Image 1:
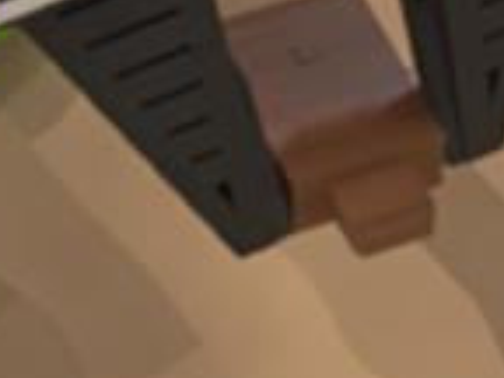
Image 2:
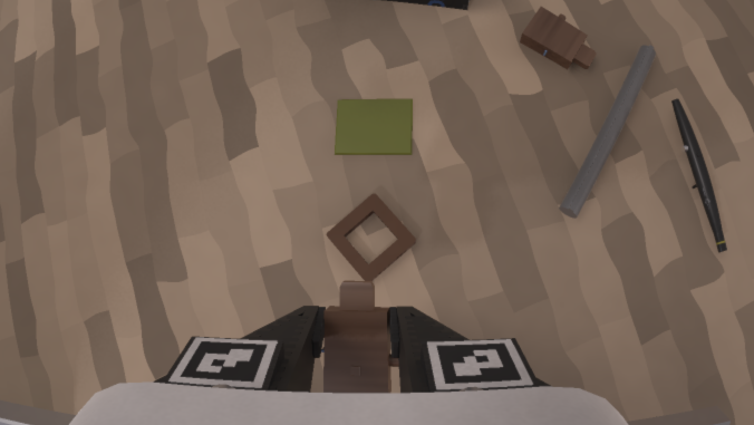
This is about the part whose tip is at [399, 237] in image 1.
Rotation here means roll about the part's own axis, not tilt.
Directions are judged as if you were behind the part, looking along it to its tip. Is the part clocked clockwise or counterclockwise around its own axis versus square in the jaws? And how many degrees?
counterclockwise, 7°
